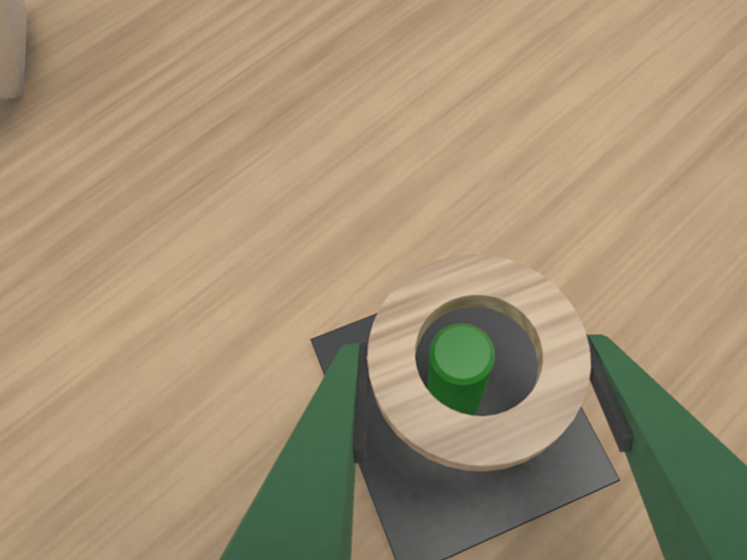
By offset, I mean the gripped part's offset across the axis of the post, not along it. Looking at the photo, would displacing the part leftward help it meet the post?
Yes
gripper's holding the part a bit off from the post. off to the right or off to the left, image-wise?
to the right
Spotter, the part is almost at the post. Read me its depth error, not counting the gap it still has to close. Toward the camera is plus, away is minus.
+2.4 mm
